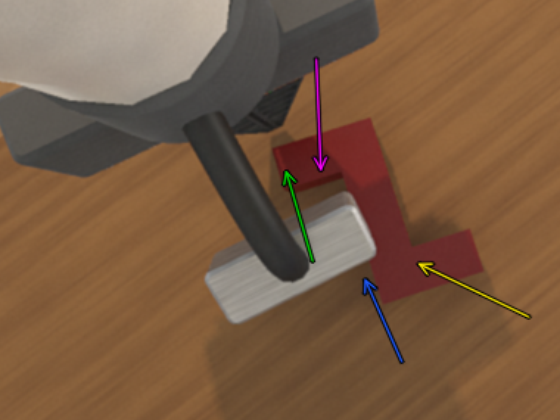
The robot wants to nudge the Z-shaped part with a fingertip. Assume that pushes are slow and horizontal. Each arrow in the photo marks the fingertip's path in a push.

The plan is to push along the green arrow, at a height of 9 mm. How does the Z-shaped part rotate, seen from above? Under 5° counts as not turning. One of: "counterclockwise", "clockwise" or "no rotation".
clockwise
